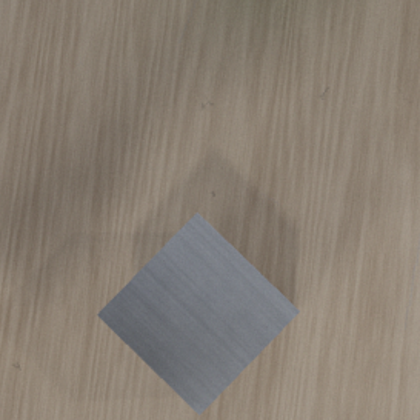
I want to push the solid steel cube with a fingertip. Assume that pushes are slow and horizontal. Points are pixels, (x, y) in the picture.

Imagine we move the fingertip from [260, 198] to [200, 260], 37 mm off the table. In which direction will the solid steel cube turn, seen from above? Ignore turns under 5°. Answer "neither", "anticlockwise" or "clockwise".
anticlockwise
